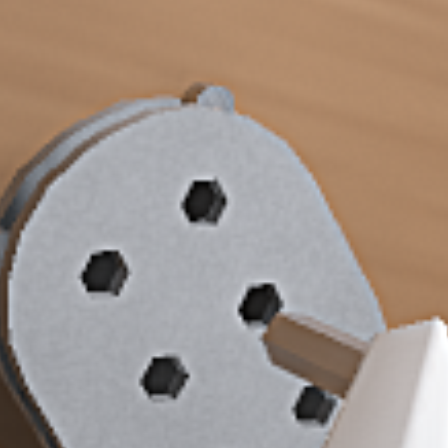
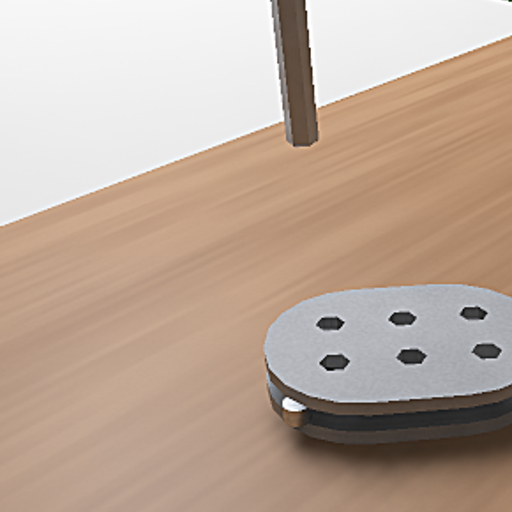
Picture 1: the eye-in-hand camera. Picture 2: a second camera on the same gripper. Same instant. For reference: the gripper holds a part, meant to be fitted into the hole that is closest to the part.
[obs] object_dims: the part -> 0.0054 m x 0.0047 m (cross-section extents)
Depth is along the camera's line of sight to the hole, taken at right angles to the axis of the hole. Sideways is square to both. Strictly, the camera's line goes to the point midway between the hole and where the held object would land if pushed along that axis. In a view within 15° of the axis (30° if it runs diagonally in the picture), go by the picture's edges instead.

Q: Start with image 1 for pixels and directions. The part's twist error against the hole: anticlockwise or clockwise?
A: The twist error is clockwise.

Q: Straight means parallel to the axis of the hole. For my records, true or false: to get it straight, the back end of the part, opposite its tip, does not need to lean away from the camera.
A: False

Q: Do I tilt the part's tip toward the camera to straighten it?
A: Yes.

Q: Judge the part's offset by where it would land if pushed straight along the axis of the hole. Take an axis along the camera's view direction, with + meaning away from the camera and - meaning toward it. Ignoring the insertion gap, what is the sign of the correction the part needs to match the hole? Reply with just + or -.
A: +

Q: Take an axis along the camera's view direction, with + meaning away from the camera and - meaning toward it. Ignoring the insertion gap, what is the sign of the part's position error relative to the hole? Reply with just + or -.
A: -

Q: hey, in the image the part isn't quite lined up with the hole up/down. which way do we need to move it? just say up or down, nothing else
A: down

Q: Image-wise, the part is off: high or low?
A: High

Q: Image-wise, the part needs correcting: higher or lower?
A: Lower
